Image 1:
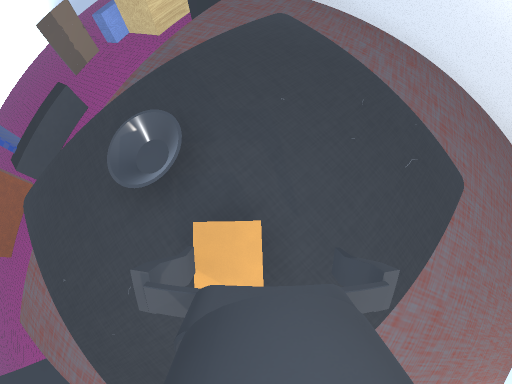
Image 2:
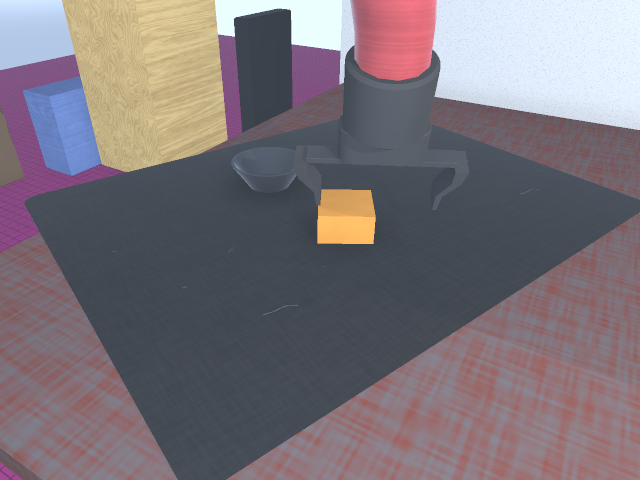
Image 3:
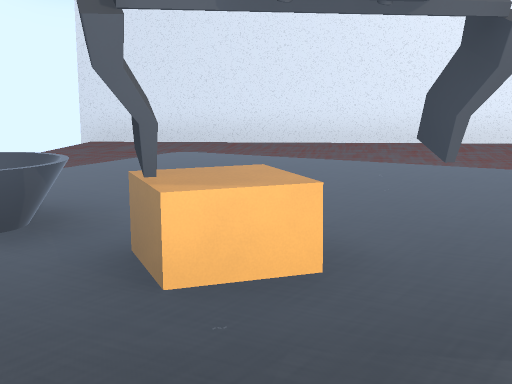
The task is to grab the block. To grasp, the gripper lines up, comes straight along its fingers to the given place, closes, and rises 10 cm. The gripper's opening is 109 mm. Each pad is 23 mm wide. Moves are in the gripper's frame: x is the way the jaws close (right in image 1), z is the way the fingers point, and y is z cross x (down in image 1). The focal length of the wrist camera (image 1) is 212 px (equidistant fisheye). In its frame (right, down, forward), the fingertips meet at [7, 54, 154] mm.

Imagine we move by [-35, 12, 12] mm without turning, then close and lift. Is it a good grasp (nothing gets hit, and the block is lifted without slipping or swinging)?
Yes.

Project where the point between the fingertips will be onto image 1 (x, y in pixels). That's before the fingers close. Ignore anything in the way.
[222, 268]
